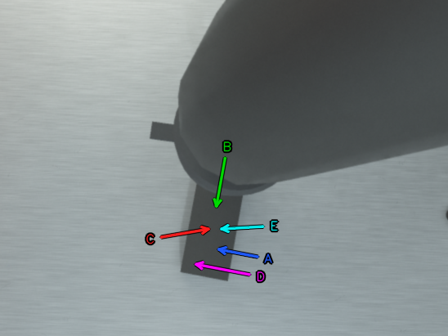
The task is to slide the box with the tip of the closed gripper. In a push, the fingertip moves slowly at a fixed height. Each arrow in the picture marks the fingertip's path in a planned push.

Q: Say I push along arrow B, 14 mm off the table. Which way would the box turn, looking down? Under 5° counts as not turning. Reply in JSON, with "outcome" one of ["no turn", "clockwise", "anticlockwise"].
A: {"outcome": "no turn"}
